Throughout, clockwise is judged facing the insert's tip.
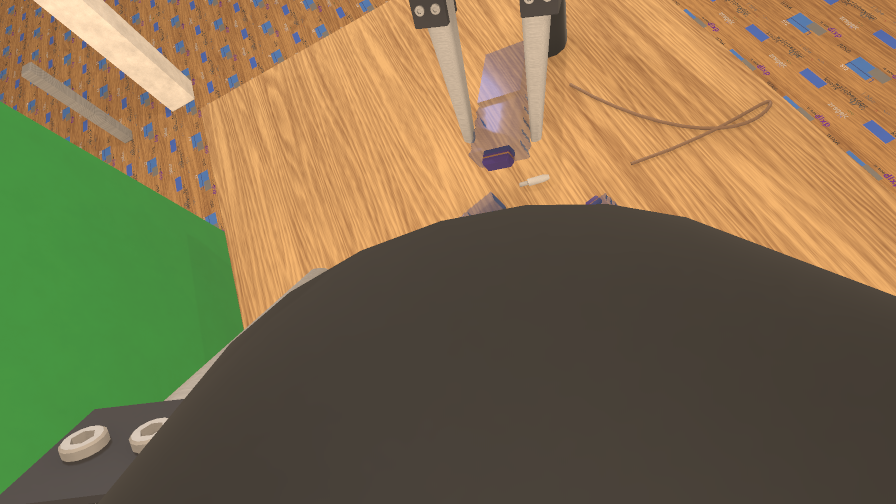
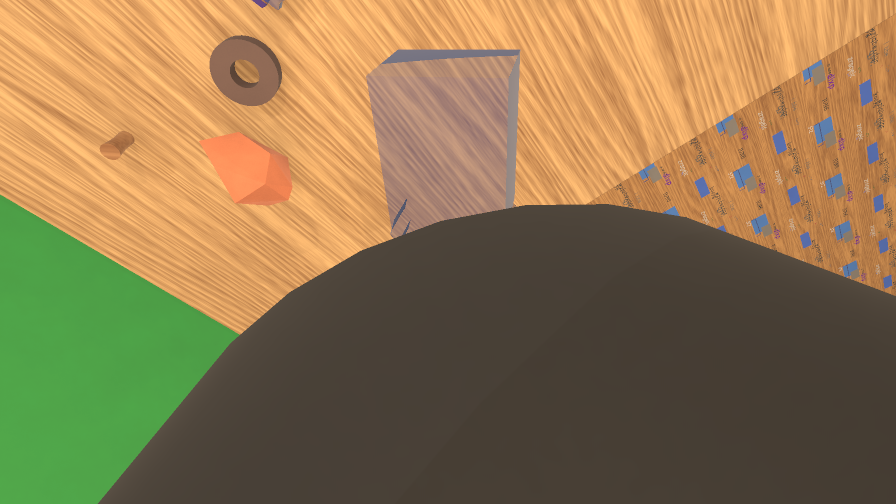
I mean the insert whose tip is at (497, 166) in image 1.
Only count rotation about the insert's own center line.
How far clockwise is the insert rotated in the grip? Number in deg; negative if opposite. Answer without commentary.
-19
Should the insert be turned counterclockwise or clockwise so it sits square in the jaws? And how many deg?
Clockwise, 19 degrees
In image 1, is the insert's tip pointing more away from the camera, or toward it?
Toward
